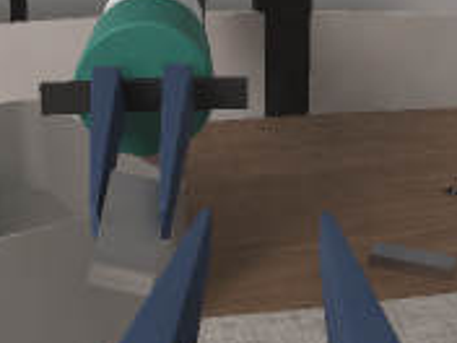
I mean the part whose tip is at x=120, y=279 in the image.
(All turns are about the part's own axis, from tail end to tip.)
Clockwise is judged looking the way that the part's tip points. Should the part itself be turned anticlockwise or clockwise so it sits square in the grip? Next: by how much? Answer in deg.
16 degrees clockwise
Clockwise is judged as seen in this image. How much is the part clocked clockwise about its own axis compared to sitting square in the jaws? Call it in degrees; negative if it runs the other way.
+16
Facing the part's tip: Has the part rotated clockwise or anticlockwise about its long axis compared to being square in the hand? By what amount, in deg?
16 degrees clockwise
